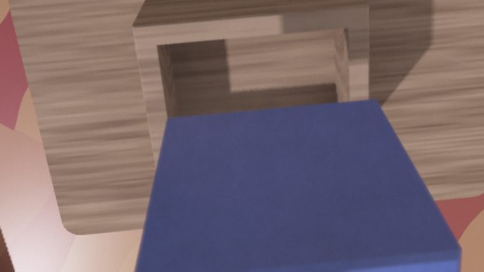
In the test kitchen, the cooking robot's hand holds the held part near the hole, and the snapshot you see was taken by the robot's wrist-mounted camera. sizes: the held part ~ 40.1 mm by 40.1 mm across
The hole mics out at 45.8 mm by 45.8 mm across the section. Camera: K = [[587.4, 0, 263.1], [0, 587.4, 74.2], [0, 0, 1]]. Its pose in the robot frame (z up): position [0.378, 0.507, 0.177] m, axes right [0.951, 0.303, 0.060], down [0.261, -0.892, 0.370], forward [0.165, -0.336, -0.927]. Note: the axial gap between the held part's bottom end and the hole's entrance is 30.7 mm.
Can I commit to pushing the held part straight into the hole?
Yes. It's lined up and straight, so guide it straight in.

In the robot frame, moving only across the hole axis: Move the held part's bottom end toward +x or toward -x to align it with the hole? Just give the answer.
-x

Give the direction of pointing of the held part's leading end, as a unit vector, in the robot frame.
[0.00, 0.00, -1.00]

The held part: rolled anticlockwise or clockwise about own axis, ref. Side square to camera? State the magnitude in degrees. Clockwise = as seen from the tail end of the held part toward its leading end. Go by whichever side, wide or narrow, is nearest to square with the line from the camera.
clockwise, 3.3°
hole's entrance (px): x=260, y=122
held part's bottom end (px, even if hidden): x=278, y=195
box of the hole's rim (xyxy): [156, 27, 351, 207]
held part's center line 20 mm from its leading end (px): x=287, y=259
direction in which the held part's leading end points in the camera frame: [-0.06, -0.37, 0.93]
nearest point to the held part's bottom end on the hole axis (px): x=268, y=189
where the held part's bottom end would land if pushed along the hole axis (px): x=268, y=127
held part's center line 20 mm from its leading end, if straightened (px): x=288, y=259
